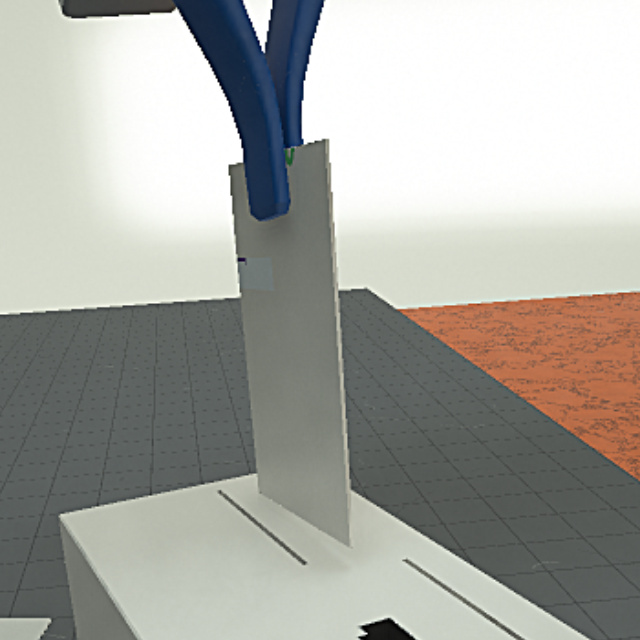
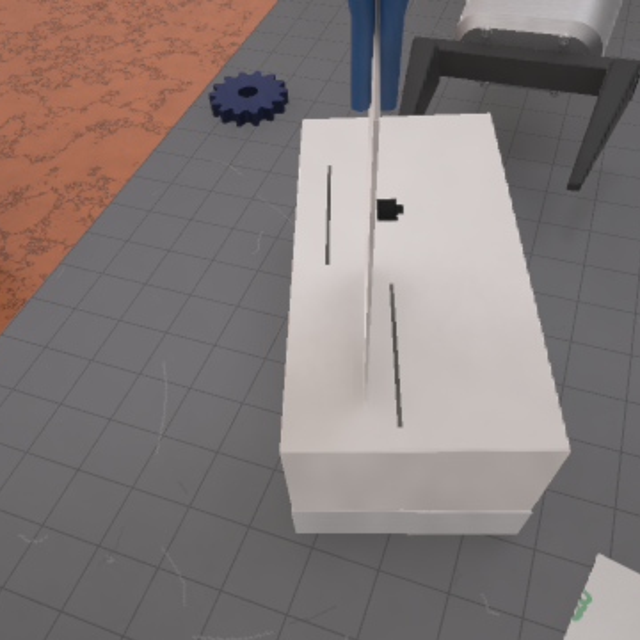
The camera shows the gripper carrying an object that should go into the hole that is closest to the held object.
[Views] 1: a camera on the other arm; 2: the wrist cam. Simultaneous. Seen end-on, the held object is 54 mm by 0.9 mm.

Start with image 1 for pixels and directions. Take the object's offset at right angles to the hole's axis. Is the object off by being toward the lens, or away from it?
Toward the lens, 4 mm.
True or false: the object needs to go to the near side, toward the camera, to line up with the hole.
False
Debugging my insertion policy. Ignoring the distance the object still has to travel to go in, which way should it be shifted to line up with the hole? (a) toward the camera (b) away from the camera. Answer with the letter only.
b
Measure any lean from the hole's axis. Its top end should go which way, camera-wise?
Toward the camera.
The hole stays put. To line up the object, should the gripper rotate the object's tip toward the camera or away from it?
Rotate the tip 5° away from the camera.
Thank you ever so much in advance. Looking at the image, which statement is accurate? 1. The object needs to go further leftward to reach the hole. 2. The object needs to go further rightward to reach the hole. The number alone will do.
1
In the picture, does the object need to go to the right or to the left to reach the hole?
It needs to go to the left.
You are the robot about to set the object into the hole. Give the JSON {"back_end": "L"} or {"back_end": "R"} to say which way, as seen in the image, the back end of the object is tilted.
{"back_end": "L"}
